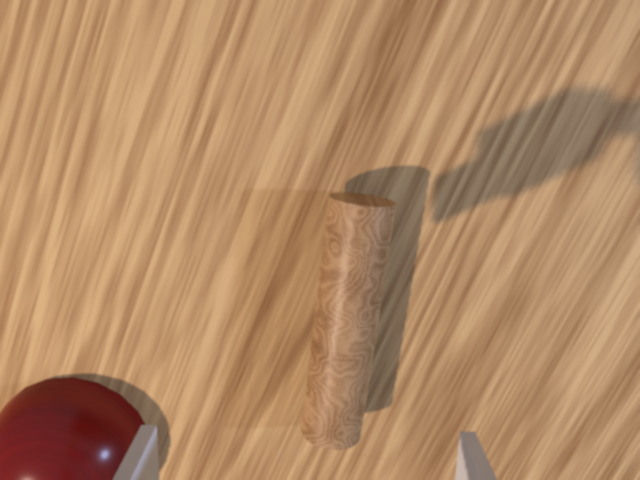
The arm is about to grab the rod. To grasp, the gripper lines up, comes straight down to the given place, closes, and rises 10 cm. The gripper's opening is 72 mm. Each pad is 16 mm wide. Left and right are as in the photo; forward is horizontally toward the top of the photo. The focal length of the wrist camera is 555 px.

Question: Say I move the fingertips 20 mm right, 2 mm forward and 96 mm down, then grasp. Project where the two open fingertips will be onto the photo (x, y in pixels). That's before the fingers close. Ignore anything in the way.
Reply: [272, 300] and [448, 304]

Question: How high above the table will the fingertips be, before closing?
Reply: 5 mm

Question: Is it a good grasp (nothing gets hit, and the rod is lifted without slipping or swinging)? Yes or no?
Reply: Yes

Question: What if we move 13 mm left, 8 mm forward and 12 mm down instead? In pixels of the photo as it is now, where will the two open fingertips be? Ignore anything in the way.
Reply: [118, 397] and [395, 402]

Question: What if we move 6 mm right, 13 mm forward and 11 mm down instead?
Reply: [192, 381] and [474, 387]
